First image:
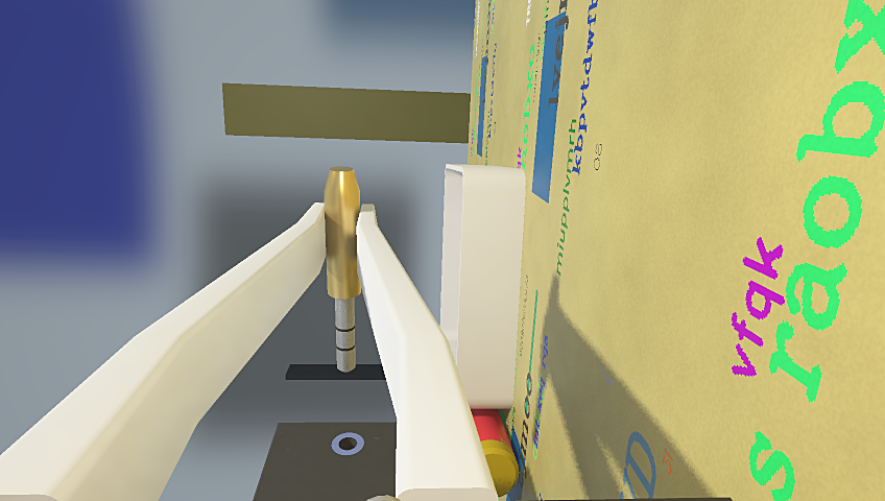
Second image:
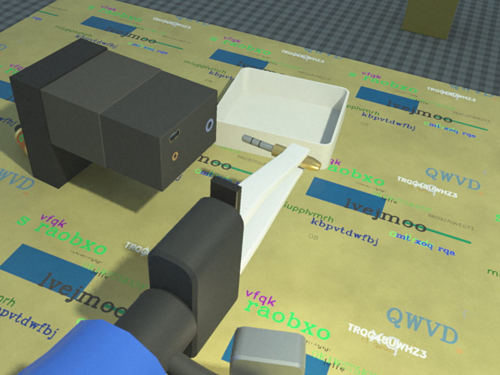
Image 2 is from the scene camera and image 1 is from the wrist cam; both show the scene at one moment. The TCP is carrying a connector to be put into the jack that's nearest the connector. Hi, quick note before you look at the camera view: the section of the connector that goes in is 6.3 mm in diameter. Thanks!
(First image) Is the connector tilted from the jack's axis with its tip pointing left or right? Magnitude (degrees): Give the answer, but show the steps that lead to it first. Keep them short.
Tip at (346, 368)
50 mm back along its center line: (343, 234)
If it were straight, that would be at (343, 234)
The difference has a component of 0.0 px left
At about 3.22 px/mm, that's 0.0 / 3.22 = 0.0 mm
Its rear end leans asin(0.0 / 50) = 0° that way
Answer: 0°

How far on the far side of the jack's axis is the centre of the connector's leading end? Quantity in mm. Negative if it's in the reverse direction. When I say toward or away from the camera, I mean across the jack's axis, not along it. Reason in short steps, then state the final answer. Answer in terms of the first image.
The first image: tip at (346, 368), jack at (347, 443)
The second image: tip at (242, 137), jack at (209, 125)
Let g be the gap along the axis, d the offset away from the first image's camera, and s the offset to the right in the first image
s ≈ 0.1 mm
In the first image it looks 24.9 mm out along the axis: 0.75 g + 0.66 d = 24.9
In the second image it looks -0.4 mm across the axis (down is positive): -0.72 d + 0.7 s = -0.4
Solving: g = 32.6 mm, d = 0.7 mm
Answer: 0.7
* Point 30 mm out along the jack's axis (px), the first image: (346, 375)
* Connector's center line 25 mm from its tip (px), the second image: (269, 147)
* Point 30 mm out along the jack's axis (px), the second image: (239, 136)
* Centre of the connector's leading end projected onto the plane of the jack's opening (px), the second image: (209, 124)
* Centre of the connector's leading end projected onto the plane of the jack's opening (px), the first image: (348, 442)
